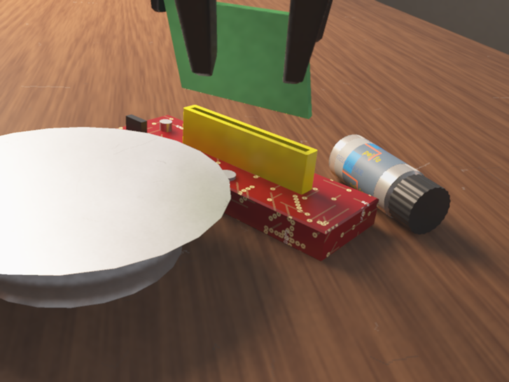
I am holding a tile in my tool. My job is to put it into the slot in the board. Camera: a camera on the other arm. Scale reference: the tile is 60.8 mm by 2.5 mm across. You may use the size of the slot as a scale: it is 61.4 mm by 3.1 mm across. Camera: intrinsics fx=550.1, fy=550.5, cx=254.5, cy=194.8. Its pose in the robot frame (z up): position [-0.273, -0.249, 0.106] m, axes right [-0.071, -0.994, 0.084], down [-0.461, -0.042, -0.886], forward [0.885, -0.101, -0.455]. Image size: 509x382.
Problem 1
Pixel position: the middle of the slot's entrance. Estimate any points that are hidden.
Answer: (245, 127)

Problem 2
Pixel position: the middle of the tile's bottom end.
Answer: (242, 101)

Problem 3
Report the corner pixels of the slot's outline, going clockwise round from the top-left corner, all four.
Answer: (189, 108), (195, 106), (310, 149), (305, 151)

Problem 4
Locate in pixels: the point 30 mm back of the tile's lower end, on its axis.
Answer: (233, 28)

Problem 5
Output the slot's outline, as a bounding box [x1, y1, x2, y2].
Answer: [189, 106, 310, 151]

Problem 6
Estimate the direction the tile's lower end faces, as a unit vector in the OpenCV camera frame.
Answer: [0.10, 0.77, 0.63]

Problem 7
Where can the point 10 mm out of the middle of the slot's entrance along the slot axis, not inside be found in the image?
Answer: (247, 103)

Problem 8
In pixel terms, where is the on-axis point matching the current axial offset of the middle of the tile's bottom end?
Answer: (248, 101)

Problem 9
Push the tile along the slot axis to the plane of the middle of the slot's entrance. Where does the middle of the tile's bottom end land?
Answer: (240, 127)

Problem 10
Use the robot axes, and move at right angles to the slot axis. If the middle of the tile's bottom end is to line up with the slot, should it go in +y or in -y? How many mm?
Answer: -y, 2.1 mm

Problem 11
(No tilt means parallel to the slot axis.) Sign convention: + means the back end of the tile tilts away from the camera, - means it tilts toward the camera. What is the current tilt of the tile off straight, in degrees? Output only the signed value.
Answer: -12

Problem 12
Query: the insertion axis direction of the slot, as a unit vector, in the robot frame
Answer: [0.00, 0.00, -1.00]

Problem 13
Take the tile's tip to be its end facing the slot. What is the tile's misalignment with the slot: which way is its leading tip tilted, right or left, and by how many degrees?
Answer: Right, 10 degrees

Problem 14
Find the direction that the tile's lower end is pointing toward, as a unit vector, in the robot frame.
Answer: [0.19, -0.19, -0.96]

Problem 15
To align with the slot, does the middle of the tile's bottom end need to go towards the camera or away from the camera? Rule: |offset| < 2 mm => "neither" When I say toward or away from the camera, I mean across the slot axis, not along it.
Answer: neither

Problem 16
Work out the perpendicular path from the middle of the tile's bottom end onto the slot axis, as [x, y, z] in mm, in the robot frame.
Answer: [0.1, -2.1, 0.0]

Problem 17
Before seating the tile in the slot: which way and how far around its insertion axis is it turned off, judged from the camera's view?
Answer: counterclockwise 6°
